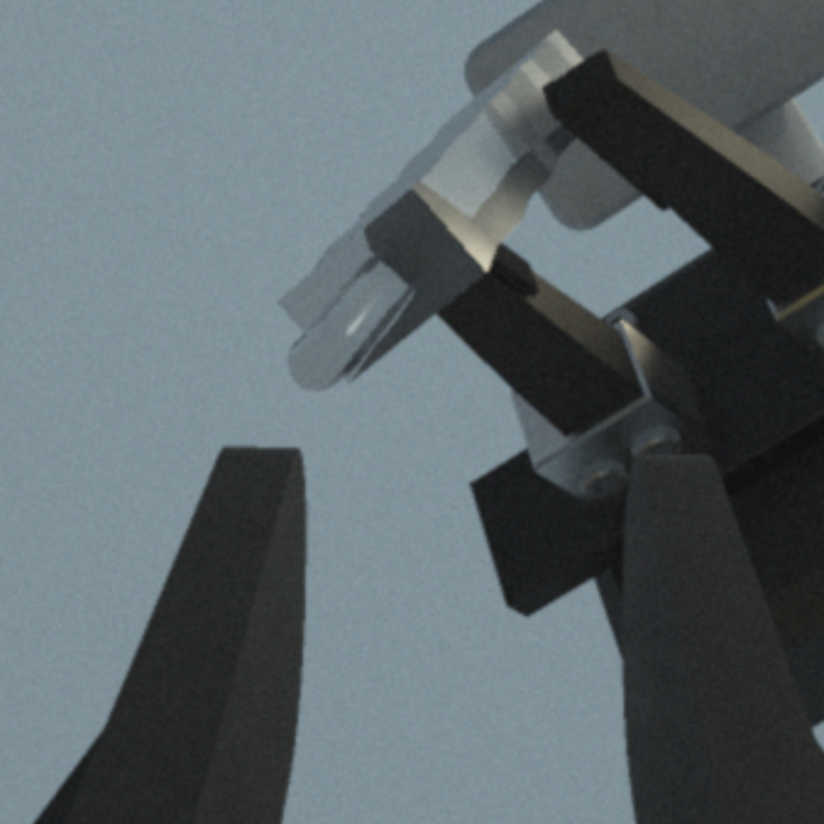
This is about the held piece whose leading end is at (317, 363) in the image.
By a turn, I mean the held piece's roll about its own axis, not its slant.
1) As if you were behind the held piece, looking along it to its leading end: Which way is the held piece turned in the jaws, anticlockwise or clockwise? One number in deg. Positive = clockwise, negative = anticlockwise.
6
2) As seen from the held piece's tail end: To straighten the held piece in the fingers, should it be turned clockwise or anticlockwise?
anticlockwise
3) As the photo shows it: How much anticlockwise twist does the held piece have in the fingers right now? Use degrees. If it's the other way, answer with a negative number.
6
